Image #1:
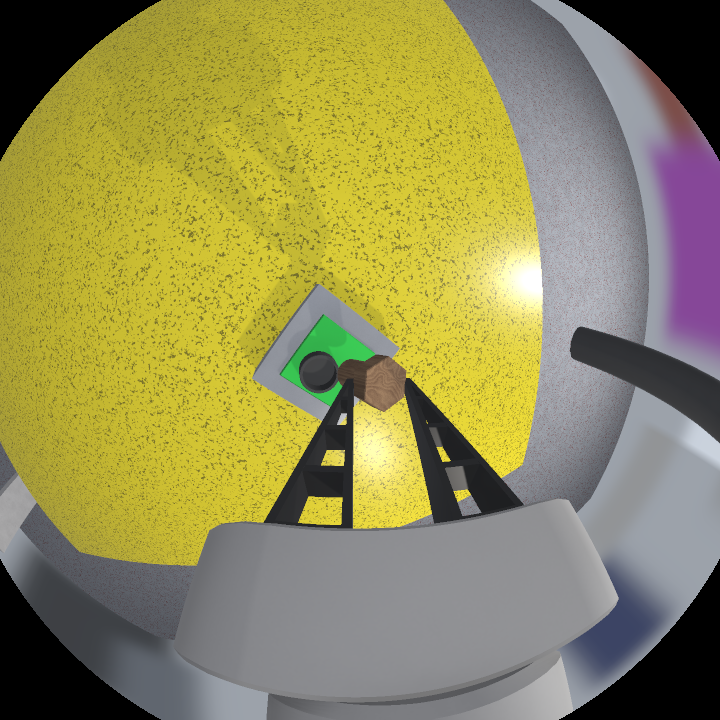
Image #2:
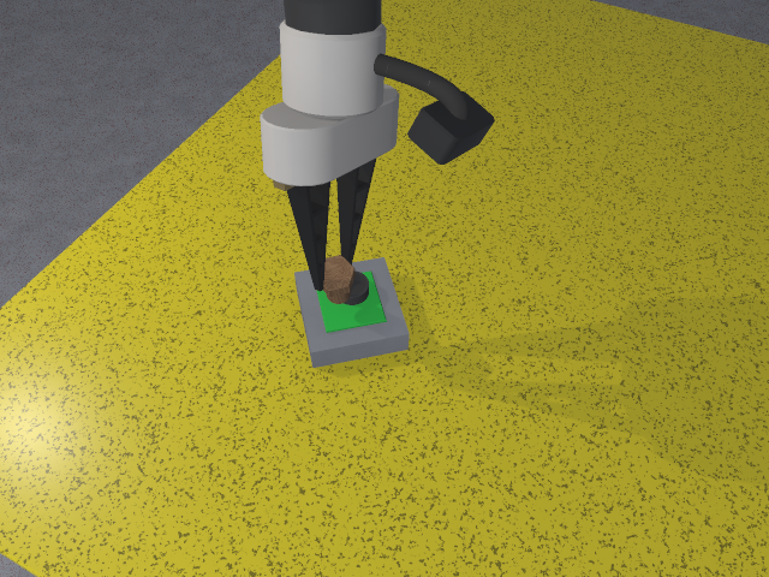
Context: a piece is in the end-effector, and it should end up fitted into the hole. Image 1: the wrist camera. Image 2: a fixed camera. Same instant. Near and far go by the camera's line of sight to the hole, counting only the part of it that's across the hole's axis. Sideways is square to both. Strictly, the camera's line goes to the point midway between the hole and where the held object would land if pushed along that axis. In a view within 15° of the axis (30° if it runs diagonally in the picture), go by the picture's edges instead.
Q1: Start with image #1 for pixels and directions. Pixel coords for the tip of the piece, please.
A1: [350, 373]
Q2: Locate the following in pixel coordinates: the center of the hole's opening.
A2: [319, 374]
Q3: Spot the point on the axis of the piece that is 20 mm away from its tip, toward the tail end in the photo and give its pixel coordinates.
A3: [364, 378]
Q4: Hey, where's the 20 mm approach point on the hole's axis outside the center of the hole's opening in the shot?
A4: [323, 384]
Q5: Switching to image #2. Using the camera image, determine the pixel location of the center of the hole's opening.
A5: [352, 283]
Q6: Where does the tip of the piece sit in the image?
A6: [338, 292]
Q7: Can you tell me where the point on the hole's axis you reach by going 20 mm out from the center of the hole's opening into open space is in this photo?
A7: [351, 269]
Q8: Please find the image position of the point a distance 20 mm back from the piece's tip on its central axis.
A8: [337, 284]
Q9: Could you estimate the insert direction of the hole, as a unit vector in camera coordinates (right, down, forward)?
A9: [-0.02, 0.63, 0.78]
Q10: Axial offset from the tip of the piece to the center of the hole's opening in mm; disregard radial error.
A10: 10.8 mm
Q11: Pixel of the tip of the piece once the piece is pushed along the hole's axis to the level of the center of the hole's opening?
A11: [338, 299]
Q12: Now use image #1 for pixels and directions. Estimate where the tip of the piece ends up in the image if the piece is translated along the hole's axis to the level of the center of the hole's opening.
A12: [347, 369]
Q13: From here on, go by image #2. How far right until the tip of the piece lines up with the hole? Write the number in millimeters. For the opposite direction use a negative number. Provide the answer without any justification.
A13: 12.4
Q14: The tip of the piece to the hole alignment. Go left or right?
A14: right
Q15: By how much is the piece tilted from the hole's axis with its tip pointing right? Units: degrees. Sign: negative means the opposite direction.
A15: 3
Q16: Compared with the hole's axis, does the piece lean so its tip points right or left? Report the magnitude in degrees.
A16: 3 degrees right
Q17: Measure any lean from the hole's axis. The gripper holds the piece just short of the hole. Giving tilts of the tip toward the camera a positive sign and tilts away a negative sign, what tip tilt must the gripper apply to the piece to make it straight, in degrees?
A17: +17°
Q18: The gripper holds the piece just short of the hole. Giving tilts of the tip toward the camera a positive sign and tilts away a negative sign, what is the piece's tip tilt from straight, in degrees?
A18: -17°
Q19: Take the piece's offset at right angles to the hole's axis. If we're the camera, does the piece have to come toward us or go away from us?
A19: away from us
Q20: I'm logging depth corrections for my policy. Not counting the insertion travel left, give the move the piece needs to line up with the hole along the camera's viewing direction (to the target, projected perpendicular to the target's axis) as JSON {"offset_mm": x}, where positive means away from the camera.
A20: {"offset_mm": 18.4}
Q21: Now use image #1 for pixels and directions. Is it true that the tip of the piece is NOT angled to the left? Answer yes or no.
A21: no
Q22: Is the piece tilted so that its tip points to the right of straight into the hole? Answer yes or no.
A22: no
